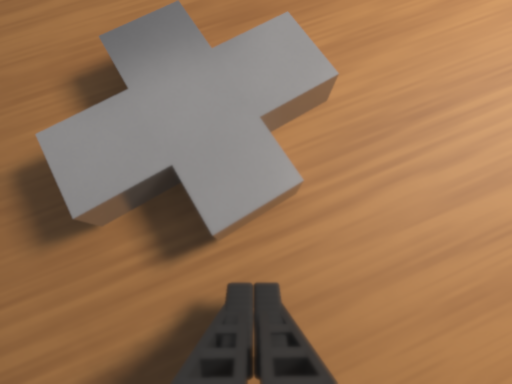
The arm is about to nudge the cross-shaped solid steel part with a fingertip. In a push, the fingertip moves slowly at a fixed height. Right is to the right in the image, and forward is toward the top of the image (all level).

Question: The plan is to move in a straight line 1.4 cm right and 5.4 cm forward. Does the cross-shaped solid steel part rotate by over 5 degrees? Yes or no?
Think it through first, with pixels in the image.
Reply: The push goes from [253, 296] to [296, 123].
In the image, it goes mostly up.
The center of mass is at [197, 115].
The push's line passes right of the center of mass.
Pushing up, right of the center of mass, turns it counterclockwise.
Answer: Yes
